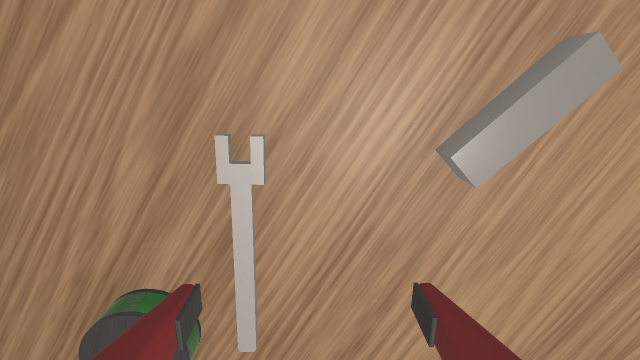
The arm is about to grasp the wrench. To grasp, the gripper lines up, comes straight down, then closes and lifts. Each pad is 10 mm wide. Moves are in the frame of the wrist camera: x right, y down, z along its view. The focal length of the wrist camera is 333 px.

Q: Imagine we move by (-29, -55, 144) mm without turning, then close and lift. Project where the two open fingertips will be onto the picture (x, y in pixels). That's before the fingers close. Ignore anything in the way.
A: (230, 158) and (322, 159)

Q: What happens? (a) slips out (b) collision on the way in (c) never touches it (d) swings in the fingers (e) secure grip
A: b
